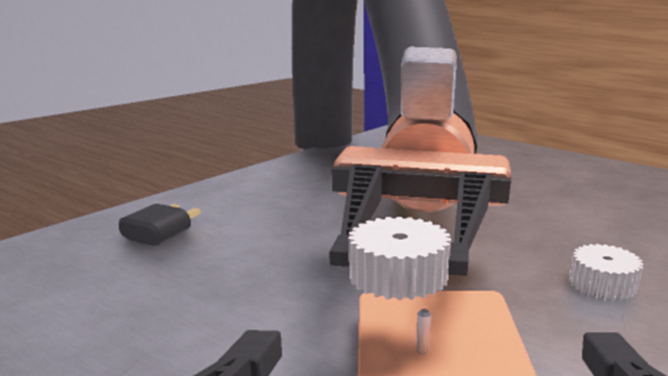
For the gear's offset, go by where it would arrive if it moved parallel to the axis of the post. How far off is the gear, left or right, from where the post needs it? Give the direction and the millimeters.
13.3 mm left
